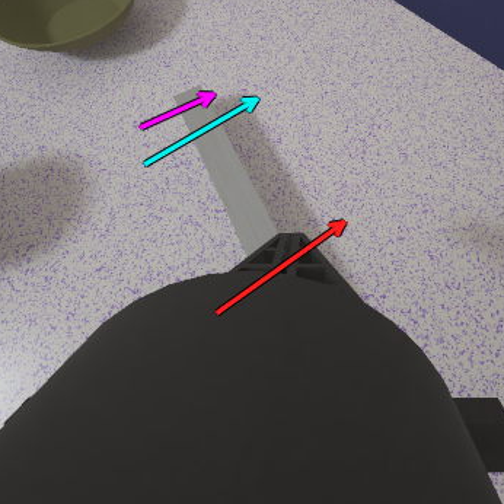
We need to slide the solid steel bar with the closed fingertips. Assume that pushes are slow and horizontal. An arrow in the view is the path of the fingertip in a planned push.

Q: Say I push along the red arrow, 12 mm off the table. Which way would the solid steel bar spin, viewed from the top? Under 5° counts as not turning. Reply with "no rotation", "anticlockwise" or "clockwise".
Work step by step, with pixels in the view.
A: The push goes from (217, 312) to (343, 222).
In the view, it goes mostly right.
The center of mass is at (239, 195).
The push's line passes below the center of mass.
Pushing right, below the center of mass, turns it counterclockwise.
Answer: anticlockwise
